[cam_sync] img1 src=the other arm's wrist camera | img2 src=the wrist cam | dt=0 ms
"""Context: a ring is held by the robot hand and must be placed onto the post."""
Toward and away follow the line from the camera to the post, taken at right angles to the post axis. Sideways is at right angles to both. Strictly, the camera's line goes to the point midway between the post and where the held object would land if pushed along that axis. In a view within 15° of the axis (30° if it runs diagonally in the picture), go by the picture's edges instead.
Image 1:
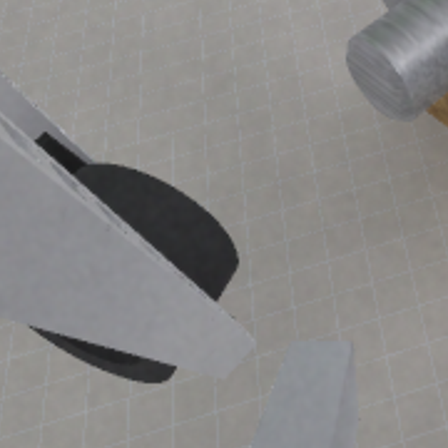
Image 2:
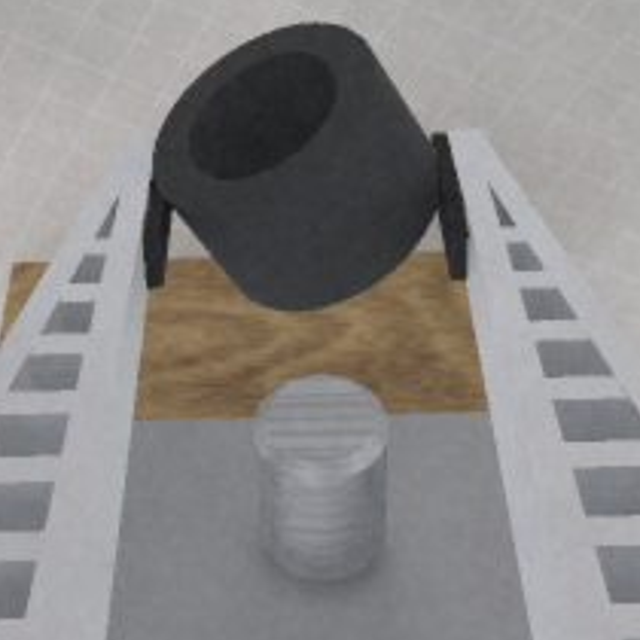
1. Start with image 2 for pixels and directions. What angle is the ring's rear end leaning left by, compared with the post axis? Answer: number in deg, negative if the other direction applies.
26

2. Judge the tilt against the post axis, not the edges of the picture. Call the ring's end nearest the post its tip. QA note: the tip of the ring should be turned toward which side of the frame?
Left

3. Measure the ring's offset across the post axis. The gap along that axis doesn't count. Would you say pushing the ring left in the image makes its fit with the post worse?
No

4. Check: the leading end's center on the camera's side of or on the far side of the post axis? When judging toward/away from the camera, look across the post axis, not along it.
Camera's side

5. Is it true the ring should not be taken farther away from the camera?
No
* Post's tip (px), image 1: (373, 85)
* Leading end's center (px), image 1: (156, 223)
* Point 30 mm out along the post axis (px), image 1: (245, 183)
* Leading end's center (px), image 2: (333, 213)
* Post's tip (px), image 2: (320, 417)
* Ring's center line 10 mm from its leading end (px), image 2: (297, 164)
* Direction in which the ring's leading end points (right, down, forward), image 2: [0.47, 0.69, 0.55]
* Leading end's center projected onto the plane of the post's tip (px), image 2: (336, 434)
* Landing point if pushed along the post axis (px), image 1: (362, 69)
